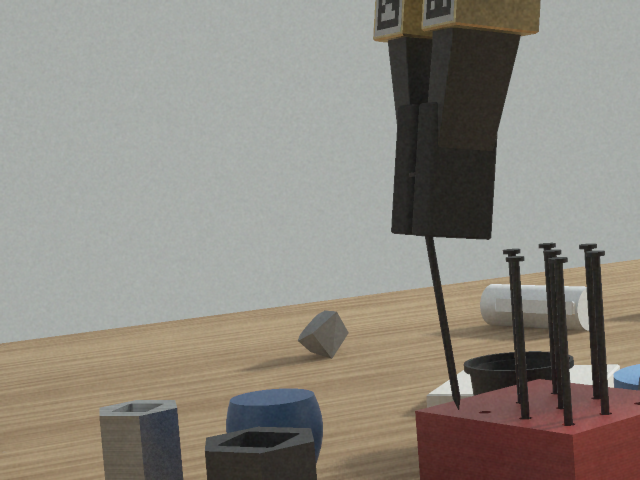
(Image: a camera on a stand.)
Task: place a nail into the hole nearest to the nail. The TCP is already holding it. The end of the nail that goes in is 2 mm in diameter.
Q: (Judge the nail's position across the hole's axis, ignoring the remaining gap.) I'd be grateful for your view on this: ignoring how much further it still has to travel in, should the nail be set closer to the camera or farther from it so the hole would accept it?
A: farther
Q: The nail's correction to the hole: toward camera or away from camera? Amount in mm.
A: Away from camera, 3.0 mm.
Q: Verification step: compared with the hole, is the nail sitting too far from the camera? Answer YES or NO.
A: NO
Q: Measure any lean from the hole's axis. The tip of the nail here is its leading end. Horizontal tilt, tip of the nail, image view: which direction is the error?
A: Right
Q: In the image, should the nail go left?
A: No
